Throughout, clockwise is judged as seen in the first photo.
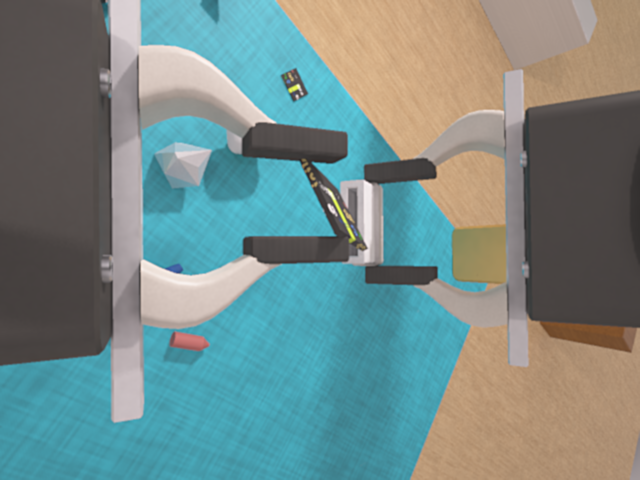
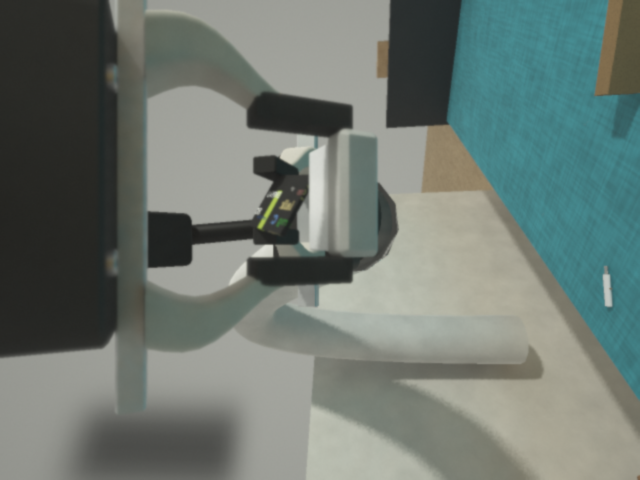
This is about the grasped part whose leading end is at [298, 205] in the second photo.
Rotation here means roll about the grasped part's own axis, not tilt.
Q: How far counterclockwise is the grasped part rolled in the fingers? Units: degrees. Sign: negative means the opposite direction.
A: 28

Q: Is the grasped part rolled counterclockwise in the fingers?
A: yes
